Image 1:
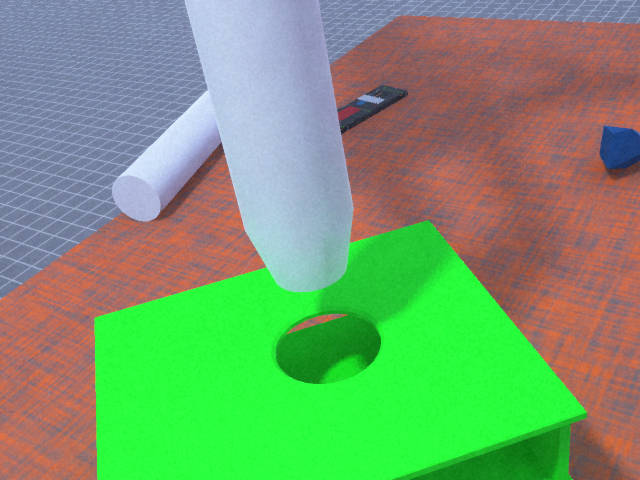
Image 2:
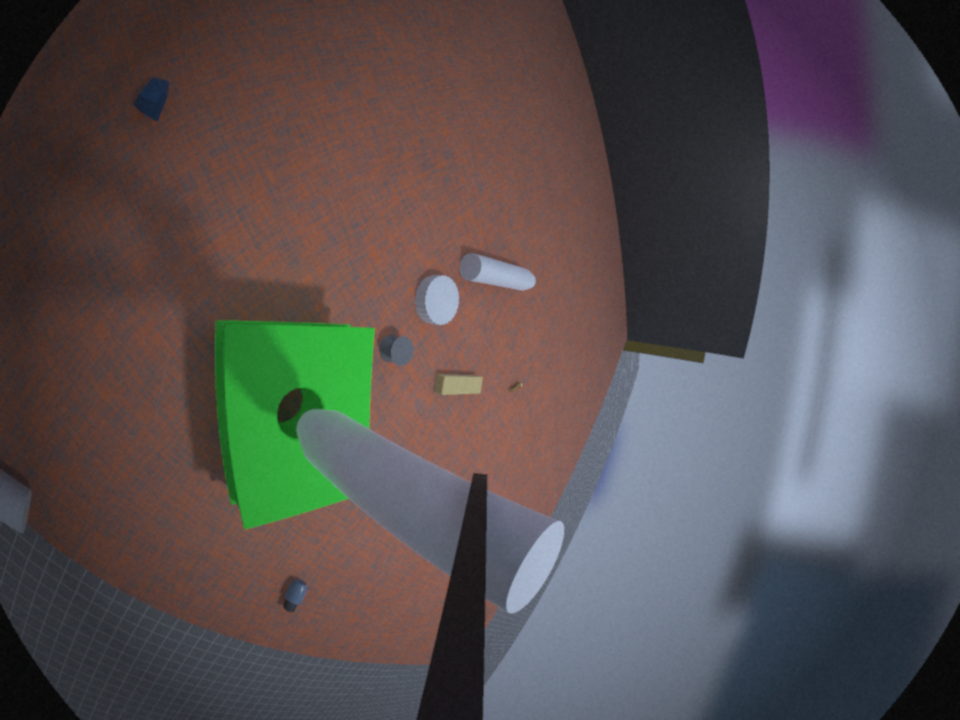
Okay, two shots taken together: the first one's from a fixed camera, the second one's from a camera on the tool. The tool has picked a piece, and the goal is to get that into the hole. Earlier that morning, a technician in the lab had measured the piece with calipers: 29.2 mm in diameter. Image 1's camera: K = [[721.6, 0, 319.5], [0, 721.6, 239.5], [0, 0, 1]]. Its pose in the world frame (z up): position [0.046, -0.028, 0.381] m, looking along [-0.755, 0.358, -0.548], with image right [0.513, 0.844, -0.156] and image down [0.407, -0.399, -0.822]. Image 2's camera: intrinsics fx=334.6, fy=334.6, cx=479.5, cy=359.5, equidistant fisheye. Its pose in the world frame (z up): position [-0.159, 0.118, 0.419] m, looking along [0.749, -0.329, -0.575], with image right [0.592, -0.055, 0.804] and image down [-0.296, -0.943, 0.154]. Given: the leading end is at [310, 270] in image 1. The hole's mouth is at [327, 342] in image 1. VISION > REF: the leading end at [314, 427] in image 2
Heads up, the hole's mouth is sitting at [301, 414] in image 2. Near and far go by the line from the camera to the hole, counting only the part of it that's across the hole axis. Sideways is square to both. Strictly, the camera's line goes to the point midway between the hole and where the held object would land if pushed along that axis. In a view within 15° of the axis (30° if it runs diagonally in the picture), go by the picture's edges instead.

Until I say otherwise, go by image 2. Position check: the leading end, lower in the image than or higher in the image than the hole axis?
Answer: Lower
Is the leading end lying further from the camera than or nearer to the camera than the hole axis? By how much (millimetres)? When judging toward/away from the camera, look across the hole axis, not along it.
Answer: Nearer, 2.5 mm
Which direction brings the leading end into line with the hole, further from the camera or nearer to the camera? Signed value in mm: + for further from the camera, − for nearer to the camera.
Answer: 2.5
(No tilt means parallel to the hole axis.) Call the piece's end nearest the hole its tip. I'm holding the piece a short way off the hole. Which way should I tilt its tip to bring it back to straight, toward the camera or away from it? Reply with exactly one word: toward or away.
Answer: toward
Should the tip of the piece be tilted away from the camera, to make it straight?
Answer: No
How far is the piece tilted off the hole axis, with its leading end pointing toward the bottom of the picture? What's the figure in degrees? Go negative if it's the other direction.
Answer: -2
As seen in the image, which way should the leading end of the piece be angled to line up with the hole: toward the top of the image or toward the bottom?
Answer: bottom
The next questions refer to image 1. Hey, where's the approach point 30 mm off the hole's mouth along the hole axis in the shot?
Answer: [310, 259]
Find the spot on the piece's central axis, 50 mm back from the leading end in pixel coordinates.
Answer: [273, 99]
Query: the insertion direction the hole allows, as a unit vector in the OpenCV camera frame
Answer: [0.16, 0.82, 0.55]
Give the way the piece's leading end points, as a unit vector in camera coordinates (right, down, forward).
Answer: [0.17, 0.84, 0.51]
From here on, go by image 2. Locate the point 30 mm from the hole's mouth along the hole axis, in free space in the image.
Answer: [324, 430]
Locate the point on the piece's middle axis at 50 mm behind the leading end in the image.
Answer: [363, 465]
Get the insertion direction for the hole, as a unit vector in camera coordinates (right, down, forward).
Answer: [-0.80, -0.15, 0.57]
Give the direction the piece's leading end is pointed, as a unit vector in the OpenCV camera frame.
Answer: [-0.78, -0.16, 0.61]
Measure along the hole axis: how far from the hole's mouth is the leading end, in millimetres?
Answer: 24.1 mm
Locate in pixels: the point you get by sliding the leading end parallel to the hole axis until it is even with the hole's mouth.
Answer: [296, 415]
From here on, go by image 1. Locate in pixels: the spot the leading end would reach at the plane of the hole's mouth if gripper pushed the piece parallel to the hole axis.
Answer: [323, 335]
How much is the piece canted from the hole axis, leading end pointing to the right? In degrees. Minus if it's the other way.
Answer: 1
